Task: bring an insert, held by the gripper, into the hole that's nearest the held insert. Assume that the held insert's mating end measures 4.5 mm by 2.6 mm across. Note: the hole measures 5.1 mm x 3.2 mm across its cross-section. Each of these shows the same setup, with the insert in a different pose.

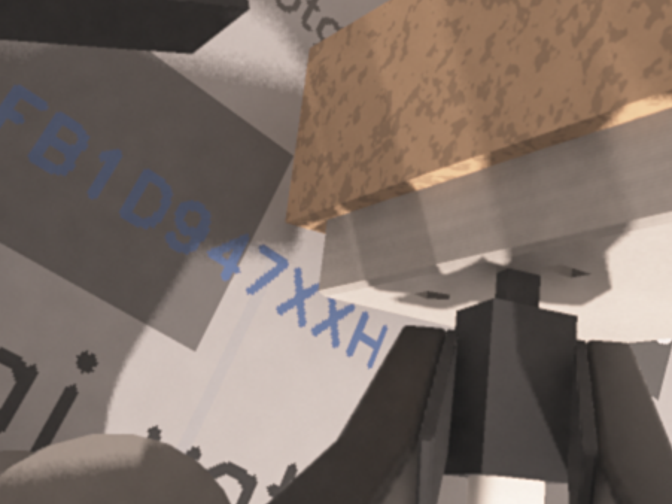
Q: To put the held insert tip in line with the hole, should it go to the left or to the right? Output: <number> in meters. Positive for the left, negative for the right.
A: -0.0054

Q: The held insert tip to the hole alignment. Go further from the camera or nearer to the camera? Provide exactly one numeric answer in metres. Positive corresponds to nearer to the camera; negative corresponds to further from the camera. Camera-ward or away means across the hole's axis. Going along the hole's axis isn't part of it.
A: 0.0018

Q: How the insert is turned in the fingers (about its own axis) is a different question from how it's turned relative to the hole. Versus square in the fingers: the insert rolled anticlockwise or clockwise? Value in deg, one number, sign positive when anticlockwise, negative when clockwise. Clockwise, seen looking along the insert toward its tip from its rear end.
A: -31

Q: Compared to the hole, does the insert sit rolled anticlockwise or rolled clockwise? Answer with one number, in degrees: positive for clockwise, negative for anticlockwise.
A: -11

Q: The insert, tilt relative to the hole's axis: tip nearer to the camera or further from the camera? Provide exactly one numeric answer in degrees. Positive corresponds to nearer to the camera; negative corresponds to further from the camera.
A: -1

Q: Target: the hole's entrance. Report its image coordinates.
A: (566, 271)

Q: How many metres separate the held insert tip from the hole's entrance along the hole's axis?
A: 0.0002 m

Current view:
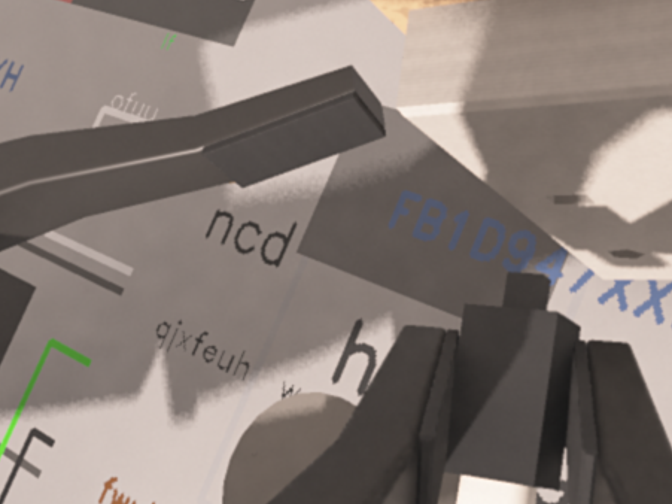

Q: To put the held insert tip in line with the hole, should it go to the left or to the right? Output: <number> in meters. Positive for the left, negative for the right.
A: -0.0039

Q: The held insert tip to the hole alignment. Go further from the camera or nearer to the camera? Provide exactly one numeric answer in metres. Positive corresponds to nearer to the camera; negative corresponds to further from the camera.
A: -0.0003

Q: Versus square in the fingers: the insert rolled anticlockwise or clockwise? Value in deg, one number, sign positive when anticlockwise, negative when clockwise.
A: 22

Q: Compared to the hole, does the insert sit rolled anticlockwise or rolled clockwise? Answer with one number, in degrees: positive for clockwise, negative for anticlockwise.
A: 1

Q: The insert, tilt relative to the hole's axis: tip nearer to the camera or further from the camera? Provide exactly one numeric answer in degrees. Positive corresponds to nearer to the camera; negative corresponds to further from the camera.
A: 1

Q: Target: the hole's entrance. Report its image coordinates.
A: (569, 199)

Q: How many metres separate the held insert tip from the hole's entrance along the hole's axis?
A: 0.0096 m

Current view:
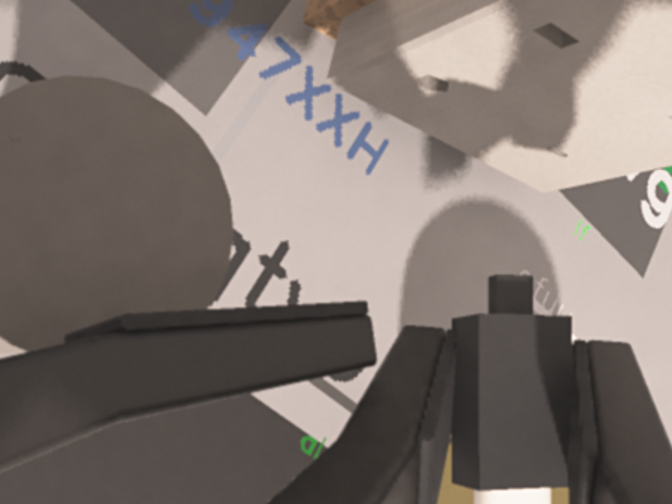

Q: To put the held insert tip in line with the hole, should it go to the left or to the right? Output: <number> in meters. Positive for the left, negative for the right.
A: -0.0003

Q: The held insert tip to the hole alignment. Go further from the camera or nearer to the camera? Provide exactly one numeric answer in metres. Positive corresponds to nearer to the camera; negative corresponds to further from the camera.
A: 0.0012

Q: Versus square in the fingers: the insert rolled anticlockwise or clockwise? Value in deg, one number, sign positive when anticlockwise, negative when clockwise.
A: -24

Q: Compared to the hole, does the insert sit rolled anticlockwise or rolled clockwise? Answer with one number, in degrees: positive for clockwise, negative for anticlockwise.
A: -19

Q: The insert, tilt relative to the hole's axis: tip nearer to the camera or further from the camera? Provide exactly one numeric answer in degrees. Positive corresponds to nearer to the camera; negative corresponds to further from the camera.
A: 9

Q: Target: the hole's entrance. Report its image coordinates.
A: (556, 35)

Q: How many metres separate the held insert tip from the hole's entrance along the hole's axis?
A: 0.0304 m

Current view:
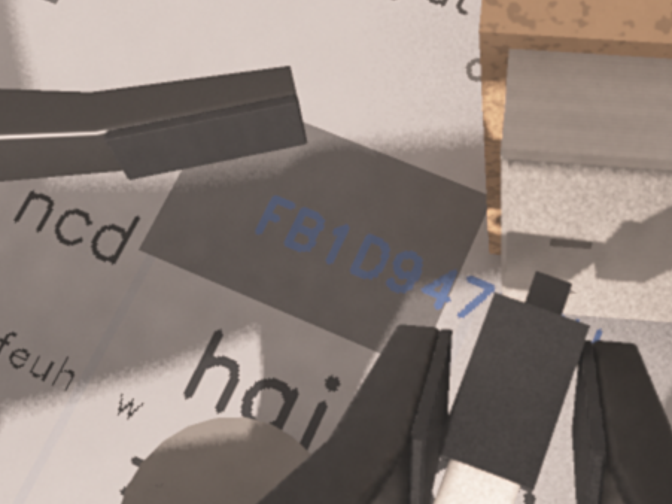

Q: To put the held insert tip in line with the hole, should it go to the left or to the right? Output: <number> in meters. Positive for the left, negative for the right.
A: -0.0018

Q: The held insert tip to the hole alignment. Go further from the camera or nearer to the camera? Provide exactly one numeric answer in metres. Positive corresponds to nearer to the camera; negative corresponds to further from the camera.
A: -0.0042

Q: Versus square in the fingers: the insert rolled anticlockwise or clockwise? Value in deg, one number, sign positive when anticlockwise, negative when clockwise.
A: 0

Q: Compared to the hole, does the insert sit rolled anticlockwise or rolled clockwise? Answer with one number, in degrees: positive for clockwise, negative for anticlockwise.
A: 0

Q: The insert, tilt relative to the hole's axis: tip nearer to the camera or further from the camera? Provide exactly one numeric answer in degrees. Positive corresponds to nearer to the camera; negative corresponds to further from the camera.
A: -1

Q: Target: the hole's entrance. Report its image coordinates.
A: (571, 243)

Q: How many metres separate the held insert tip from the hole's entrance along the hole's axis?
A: 0.0057 m

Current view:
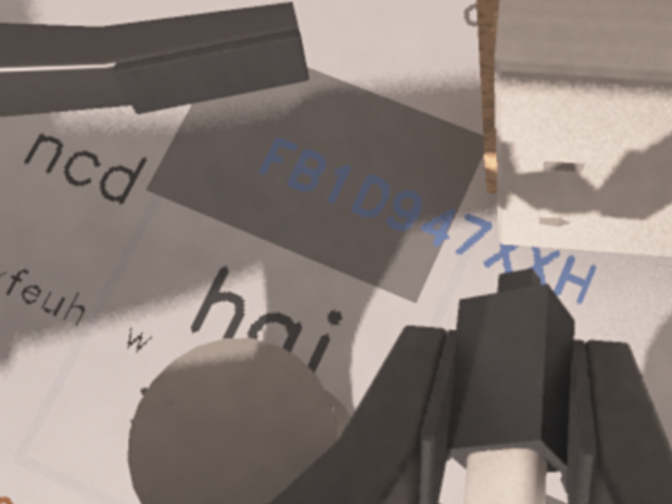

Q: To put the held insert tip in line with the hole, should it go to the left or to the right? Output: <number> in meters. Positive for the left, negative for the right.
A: -0.0044

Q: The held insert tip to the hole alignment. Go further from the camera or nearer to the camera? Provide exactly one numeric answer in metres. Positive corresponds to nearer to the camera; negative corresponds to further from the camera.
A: -0.0026

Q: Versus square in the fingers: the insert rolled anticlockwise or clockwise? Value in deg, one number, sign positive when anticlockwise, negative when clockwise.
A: 26

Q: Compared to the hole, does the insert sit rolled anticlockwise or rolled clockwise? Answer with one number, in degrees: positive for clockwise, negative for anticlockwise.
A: -25

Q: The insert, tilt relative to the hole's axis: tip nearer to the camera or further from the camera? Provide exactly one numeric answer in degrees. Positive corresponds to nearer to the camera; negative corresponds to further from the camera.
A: -19

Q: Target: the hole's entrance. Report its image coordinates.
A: (563, 166)

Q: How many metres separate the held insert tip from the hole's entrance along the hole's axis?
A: 0.0151 m

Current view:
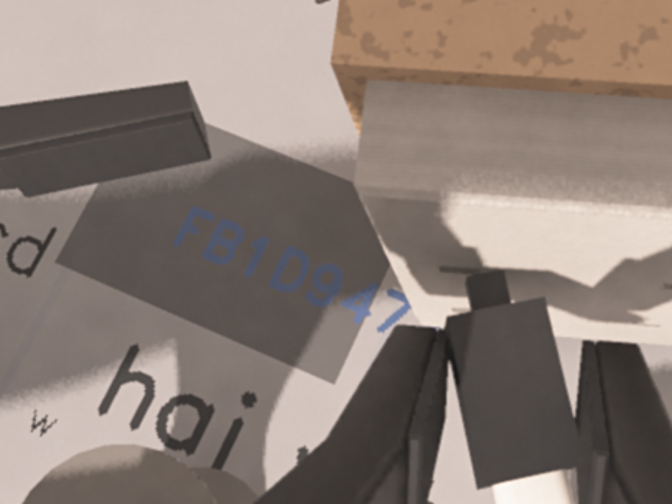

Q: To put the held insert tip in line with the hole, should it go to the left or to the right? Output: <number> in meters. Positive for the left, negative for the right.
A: 0.0028

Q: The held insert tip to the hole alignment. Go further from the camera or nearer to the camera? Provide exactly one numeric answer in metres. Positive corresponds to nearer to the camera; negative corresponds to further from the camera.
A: -0.0020

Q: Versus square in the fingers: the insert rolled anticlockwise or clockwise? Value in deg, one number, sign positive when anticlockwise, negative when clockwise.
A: -6

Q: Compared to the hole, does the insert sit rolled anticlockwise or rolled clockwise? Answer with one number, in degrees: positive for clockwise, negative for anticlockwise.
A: 6

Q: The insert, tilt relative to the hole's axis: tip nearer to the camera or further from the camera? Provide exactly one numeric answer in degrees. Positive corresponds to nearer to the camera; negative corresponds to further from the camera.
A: -1

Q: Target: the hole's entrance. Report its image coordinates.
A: (459, 270)

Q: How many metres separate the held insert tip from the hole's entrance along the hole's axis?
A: 0.0008 m

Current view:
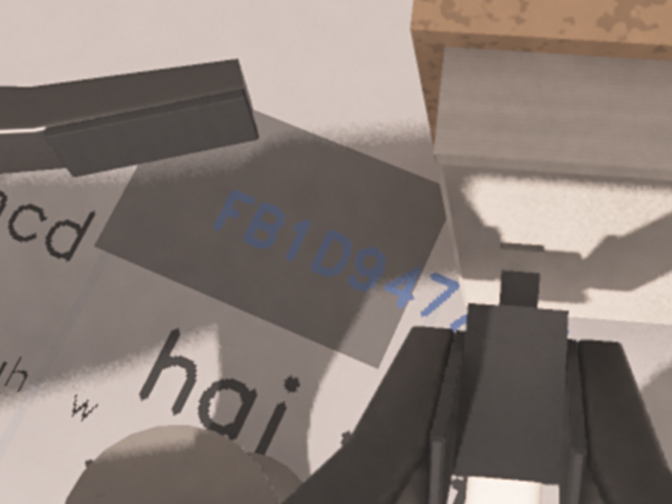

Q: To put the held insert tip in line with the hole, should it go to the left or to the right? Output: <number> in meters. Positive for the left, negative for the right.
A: 0.0000

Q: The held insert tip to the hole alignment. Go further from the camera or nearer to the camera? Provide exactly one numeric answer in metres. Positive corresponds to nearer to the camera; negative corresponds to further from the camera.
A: 0.0000

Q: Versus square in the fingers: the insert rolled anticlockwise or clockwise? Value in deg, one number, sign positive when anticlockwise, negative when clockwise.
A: 0

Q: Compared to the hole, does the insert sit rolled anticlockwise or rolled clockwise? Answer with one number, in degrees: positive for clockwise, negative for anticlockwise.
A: 0

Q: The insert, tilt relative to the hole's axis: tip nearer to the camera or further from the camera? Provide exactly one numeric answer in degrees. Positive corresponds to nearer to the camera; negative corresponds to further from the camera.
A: 0

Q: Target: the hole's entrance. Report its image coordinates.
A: (522, 247)

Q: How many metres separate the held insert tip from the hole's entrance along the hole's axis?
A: 0.0032 m

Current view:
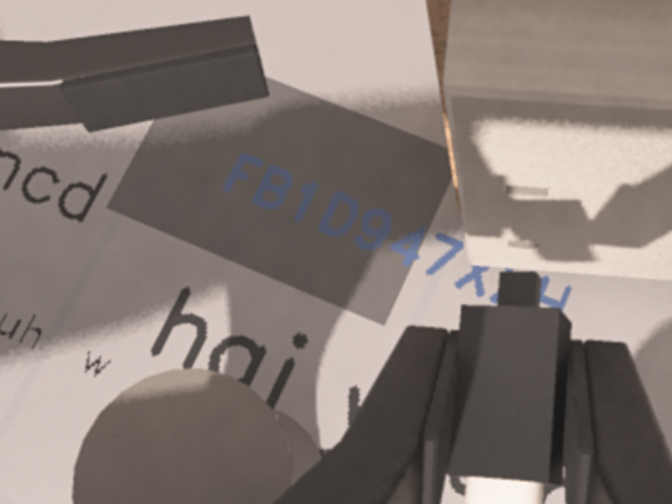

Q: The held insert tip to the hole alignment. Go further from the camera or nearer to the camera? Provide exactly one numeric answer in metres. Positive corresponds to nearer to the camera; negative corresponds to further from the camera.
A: -0.0017

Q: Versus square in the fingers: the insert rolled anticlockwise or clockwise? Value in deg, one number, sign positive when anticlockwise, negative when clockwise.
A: 13

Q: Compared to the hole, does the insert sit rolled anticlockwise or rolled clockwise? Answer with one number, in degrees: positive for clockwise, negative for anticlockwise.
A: -13

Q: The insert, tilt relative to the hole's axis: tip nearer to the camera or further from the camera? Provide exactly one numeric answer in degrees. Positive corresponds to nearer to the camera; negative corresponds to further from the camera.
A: 0

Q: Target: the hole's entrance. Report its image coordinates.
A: (527, 191)

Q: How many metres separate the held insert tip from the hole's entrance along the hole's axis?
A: 0.0106 m
